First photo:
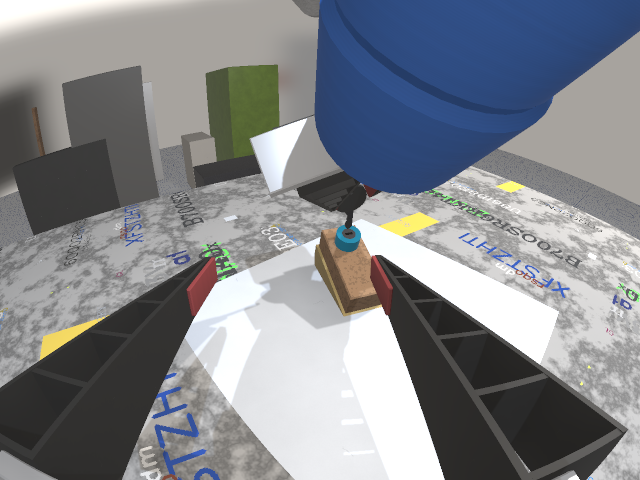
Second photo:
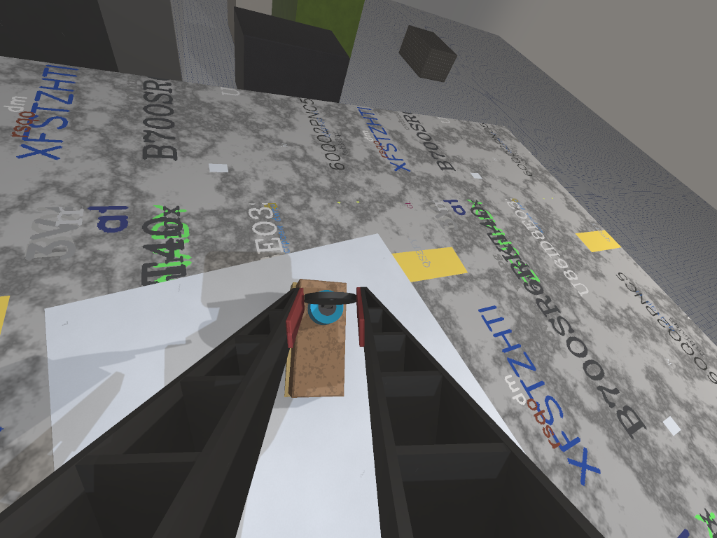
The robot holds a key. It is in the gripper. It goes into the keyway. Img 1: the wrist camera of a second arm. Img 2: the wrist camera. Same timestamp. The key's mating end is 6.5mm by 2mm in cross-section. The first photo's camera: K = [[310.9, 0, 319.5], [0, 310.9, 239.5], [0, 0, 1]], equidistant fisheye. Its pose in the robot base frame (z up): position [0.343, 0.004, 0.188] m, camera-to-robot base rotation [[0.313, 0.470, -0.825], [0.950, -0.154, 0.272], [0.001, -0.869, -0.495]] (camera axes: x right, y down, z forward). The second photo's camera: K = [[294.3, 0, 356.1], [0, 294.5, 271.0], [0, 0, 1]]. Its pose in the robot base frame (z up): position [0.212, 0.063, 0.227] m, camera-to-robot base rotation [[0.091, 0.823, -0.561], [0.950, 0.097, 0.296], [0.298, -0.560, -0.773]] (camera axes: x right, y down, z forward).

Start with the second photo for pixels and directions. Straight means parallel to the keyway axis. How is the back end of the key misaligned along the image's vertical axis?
Tilted down
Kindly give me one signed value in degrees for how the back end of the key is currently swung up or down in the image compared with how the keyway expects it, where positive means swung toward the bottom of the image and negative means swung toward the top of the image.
+2.0°
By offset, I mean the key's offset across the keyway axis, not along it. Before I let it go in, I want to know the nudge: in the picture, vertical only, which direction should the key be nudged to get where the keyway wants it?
Up
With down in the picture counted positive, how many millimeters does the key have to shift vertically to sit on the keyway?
-1.7 mm
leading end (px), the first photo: (347, 227)
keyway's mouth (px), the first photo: (348, 233)
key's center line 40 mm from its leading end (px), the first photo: (350, 194)
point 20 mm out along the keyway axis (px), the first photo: (352, 217)
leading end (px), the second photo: (325, 306)
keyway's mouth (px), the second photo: (327, 306)
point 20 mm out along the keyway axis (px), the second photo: (334, 301)
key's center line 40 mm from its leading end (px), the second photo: (331, 297)
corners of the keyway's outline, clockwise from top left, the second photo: (322, 304), (332, 304), (332, 308), (322, 308)
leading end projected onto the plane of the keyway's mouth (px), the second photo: (322, 308)
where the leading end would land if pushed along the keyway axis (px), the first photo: (345, 235)
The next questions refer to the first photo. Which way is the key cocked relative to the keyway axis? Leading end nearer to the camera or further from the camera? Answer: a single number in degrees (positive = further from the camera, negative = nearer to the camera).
5.9
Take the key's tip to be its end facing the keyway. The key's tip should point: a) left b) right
a
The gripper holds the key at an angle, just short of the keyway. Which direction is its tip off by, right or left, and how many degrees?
Right, 5.7 degrees
